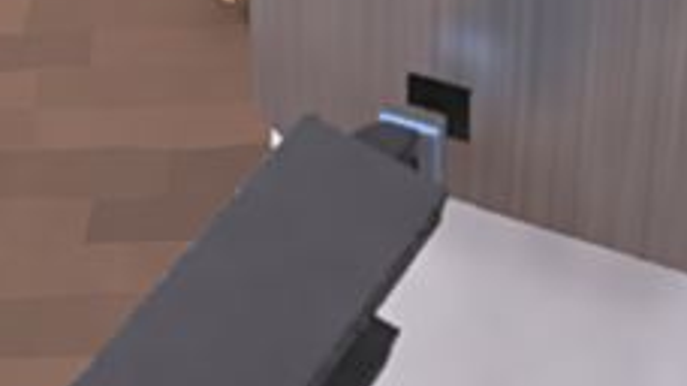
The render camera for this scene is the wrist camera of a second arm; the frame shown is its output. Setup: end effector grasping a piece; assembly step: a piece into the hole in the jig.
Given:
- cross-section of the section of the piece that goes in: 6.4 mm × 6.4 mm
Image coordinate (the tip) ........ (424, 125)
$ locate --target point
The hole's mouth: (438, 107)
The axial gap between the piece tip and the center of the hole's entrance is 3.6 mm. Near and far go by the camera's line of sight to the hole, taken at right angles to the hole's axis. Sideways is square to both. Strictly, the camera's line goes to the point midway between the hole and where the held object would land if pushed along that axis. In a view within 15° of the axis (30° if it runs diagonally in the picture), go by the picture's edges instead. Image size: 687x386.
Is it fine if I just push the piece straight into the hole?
Yes. It's lined up and straight, so slide it straight in.
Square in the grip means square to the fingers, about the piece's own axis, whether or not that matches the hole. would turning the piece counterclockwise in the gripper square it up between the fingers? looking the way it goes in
no
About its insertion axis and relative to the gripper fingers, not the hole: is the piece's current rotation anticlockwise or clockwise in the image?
anticlockwise
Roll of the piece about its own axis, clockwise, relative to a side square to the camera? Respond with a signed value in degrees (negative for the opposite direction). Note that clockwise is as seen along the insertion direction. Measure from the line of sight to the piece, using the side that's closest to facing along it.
-27
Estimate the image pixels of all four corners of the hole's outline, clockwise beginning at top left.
(407, 70), (470, 88), (469, 143), (407, 125)
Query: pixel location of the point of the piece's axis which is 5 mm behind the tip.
(405, 152)
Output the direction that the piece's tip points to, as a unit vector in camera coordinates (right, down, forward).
[0.50, -0.47, 0.73]
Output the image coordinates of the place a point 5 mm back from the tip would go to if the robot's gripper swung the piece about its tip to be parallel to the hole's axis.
(405, 152)
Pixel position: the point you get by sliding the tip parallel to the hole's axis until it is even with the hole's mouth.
(438, 107)
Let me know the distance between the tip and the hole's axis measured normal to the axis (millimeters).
0 mm
